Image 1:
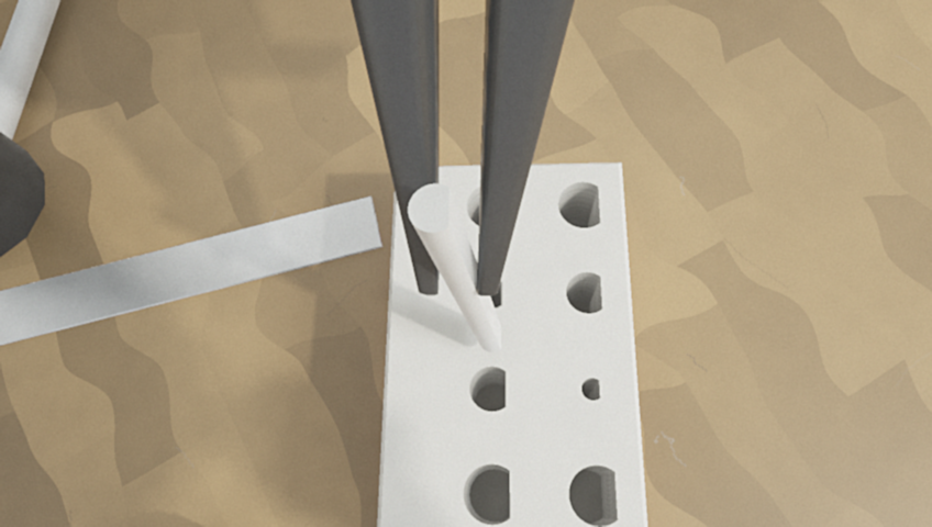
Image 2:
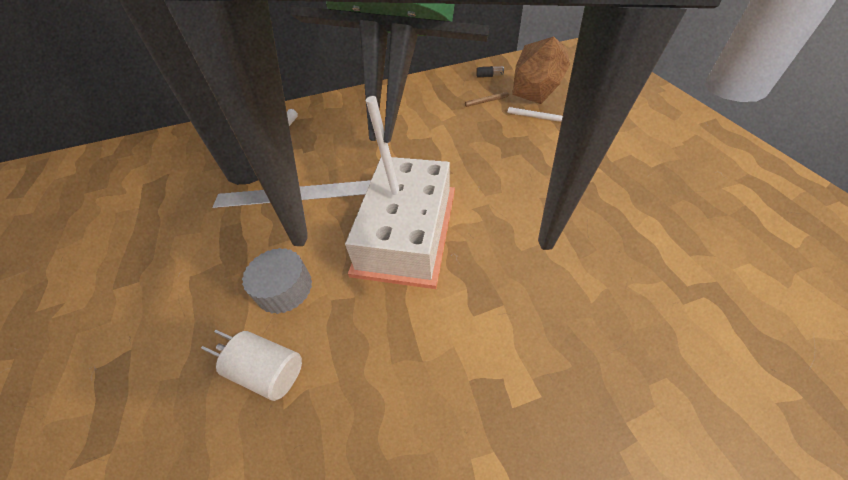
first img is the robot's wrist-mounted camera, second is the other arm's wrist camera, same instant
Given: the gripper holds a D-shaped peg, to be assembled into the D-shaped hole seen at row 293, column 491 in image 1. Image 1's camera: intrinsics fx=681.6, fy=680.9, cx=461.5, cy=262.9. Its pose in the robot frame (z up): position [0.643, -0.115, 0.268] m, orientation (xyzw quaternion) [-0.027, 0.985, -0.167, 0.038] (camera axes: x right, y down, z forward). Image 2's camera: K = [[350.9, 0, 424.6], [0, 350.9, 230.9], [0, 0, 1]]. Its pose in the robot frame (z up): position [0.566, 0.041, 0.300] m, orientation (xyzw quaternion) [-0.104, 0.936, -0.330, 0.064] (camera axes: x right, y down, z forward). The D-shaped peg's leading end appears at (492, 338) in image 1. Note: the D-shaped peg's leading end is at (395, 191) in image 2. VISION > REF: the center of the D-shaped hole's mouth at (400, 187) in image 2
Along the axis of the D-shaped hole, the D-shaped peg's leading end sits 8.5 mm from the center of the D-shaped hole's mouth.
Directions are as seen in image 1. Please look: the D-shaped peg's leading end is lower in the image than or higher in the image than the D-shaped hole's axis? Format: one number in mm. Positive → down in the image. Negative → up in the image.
14.5

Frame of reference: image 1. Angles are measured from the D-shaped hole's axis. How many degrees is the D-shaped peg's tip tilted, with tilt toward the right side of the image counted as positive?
4.4°

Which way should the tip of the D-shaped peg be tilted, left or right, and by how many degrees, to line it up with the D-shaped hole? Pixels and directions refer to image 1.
Left, 4.4 degrees

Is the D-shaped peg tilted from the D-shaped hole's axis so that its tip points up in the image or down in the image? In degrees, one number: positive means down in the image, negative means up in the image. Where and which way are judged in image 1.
-0.2

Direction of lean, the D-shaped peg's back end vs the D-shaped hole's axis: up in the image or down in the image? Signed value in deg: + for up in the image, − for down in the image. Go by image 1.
-0.2
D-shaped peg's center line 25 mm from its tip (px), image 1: (481, 313)
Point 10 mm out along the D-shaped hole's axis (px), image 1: (490, 282)
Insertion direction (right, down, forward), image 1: [0.07, 0.33, 0.94]
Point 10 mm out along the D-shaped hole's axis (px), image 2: (399, 178)
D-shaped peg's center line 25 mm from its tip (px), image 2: (389, 168)
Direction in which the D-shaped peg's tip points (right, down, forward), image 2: [0.13, 0.63, 0.76]
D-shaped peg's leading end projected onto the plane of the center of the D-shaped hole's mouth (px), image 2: (397, 199)
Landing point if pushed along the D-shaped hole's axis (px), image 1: (493, 345)

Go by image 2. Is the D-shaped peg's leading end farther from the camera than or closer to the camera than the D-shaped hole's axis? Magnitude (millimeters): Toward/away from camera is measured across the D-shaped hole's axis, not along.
13.8 mm closer

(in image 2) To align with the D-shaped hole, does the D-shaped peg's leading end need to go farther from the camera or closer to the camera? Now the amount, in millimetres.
13.8 mm farther
